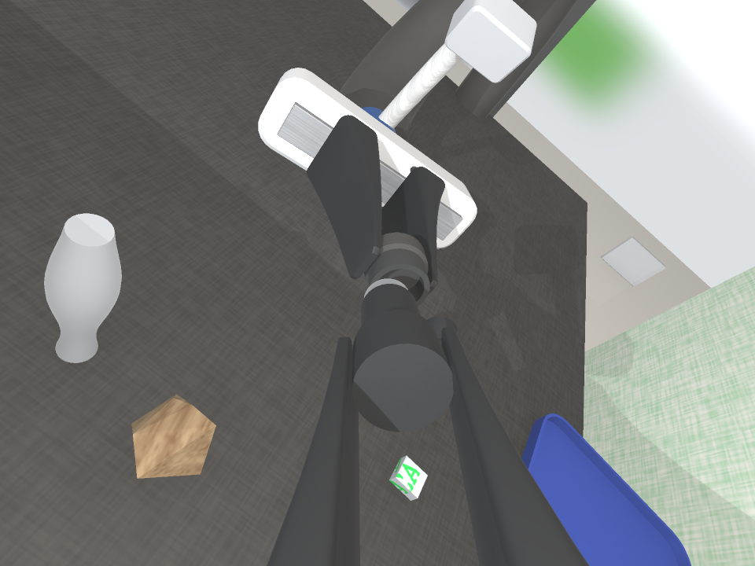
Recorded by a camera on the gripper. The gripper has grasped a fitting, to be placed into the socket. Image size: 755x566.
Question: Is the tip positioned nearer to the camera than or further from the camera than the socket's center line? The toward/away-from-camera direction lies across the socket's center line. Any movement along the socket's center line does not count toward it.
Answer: nearer

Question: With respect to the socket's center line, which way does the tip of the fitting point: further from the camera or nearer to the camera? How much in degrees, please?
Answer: further, 18.0 deg

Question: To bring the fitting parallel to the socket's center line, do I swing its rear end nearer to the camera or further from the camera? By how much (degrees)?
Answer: further, 18.0 deg

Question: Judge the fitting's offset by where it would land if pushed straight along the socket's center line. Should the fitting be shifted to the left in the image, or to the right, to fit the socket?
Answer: It should be shifted to the right.

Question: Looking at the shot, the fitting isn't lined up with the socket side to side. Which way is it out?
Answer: Left
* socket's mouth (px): (399, 289)
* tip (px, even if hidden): (387, 300)
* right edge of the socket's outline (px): (424, 285)
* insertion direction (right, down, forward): [-0.07, -0.60, 0.80]
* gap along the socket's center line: 8.8 mm
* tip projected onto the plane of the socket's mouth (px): (385, 286)
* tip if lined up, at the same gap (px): (402, 302)
